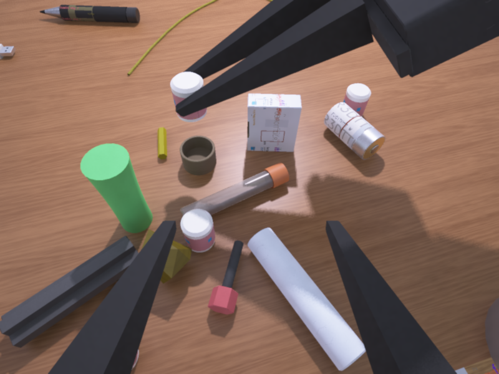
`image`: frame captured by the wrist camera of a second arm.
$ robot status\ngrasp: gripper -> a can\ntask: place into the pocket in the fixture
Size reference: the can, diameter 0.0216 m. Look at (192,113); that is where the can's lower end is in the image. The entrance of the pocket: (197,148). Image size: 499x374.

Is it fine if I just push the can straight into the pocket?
Yes. It's lined up and straight, so slide it straight in.

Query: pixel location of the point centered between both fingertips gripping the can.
(177,98)

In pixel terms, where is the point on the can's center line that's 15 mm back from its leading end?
(189,97)

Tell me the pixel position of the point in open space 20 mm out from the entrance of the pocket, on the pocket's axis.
(194,130)

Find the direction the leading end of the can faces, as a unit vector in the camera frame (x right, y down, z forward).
[-0.01, 0.57, 0.82]

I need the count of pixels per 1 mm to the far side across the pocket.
0.9

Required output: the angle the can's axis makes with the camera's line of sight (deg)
48.2

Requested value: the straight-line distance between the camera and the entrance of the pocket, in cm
27.6 cm

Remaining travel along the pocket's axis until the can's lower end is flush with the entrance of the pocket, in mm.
38.6 mm

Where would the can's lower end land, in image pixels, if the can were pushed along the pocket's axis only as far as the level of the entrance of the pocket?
(198,148)
